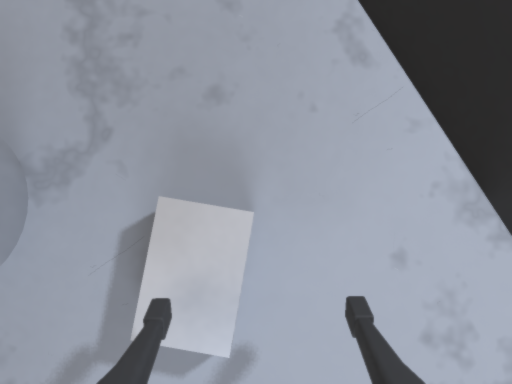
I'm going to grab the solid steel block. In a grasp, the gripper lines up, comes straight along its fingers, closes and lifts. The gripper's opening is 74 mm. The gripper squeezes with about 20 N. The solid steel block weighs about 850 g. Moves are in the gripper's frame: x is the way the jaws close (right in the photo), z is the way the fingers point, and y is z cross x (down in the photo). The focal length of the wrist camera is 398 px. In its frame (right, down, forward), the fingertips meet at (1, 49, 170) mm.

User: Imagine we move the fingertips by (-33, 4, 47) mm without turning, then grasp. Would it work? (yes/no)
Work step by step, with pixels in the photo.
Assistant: Open fingertips: (127, 262) and (264, 261)
Their height above the table: 12 mm
Way in: clear.
The fingers overlap it by 23 mm from their tips.
Width at the pads: 51 mm
Once gripped, the pads press on it about 10° from head-on.
Weight: about 850 g
Center of mass: (198, 272)
The pads can hold that.
Answer: yes
